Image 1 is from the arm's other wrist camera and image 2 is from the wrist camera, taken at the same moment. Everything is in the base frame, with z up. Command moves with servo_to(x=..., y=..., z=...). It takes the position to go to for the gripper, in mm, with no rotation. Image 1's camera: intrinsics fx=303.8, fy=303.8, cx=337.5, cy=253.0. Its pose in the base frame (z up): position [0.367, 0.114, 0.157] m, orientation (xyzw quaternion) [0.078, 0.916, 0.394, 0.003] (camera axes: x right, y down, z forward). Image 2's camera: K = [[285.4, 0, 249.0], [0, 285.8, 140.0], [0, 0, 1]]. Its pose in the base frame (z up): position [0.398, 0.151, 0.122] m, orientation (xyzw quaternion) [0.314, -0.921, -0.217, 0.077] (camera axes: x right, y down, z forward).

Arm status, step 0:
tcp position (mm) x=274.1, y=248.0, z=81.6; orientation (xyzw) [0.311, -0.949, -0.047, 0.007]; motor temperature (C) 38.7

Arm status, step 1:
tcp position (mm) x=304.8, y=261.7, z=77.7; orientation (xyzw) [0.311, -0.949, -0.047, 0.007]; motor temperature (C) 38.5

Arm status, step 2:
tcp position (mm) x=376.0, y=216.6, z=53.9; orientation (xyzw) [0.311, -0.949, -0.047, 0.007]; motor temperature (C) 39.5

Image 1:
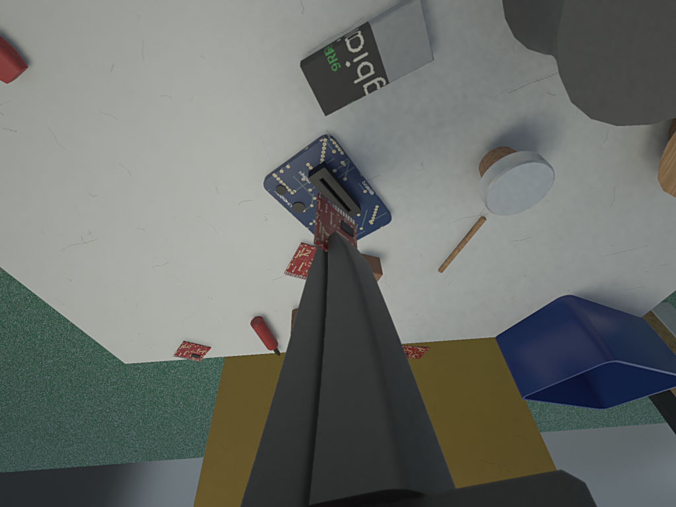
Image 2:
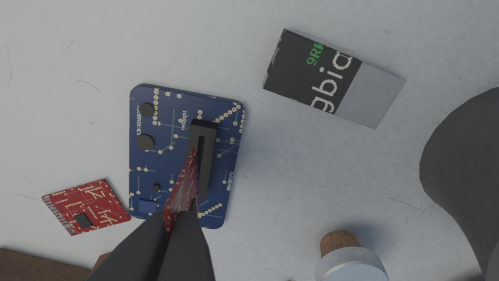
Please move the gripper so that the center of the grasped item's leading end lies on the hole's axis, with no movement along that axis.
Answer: servo_to(x=376.3, y=218.7, z=53.9)

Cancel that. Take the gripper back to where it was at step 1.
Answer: servo_to(x=304.8, y=261.7, z=77.7)
